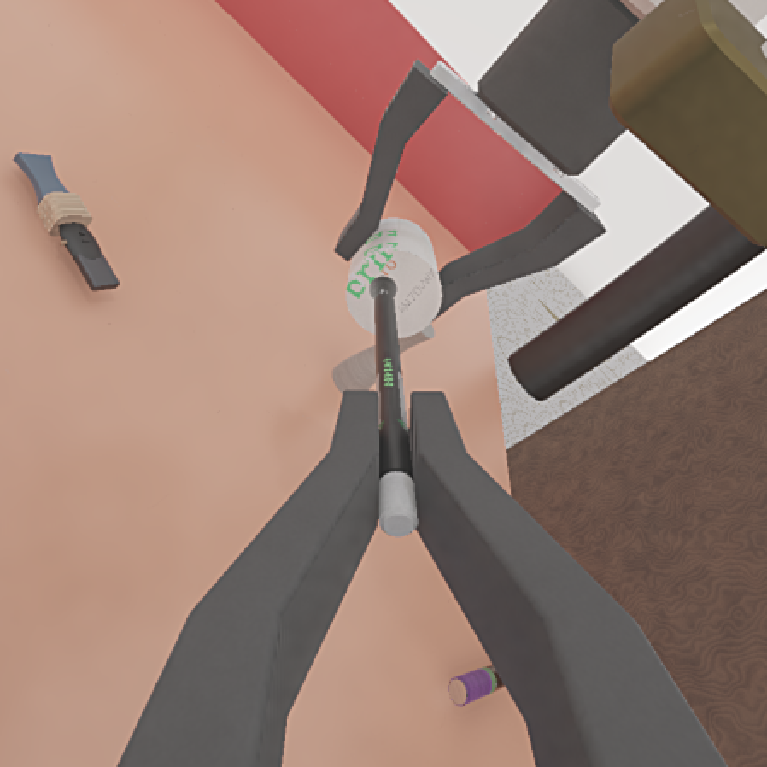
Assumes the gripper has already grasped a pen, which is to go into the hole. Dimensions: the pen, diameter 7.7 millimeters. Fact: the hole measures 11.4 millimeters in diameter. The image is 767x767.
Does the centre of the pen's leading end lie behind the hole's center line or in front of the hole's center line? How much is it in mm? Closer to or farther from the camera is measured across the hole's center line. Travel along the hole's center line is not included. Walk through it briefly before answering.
Leading end at (383, 289), hole at (382, 289)
Gap along the axis ≈ 5.2 mm
Pushed straight in, it lands at (383, 284)
Its miss has a component of 4.8 px toward the viewer
Scale that way ≈ 2.29 px/mm
Offset = 4.8 / 2.29 = 2.1 mm
=> In front, 2.1 mm
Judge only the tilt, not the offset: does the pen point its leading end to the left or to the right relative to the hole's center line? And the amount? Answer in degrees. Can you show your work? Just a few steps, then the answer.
Leading end at (383, 289)
50 mm back along its center line: (387, 354)
If it were straight, that would be at (381, 354)
The difference has a component of 5.8 px to the right
At about 3.25 px/mm, that's 5.8 / 3.25 = 1.8 mm
Its back end leans asin(1.8 / 50) = 2° that way, so its leading end points to the left
=> Left, 2°
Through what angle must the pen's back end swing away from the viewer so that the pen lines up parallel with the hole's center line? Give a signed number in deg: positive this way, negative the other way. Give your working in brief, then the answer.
Leading end at (383, 289)
50 mm back along its center line: (387, 354)
If it were straight, that would be at (381, 354)
The difference has a component of 0.3 px away from the viewer
At about 2.86 px/mm, that's 0.3 / 2.86 = 0.1 mm
Its back end leans asin(0.1 / 50) = 0° that way
=> 0
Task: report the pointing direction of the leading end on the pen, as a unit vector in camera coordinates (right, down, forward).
[0.01, -0.34, 0.94]
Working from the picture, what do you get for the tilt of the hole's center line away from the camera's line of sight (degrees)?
23°
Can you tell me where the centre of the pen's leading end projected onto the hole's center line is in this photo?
(382, 294)
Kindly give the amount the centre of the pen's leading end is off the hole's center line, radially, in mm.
2.1 mm
